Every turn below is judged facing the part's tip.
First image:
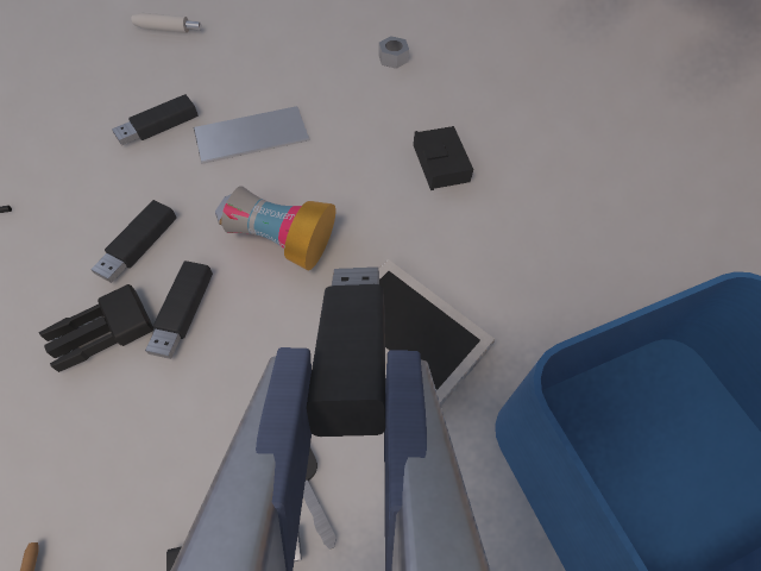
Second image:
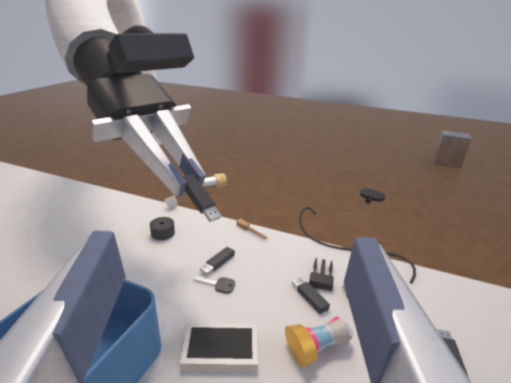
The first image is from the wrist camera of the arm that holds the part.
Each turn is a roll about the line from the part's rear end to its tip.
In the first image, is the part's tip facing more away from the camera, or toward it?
away
